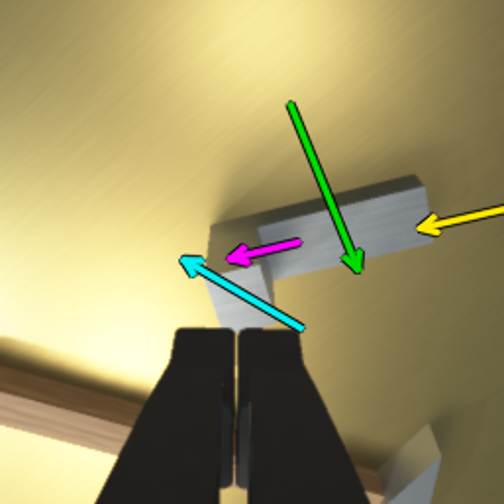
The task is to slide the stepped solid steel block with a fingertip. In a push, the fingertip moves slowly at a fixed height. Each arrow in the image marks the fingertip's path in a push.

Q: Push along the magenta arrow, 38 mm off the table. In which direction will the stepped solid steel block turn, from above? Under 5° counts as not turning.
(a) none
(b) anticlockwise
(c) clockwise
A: b
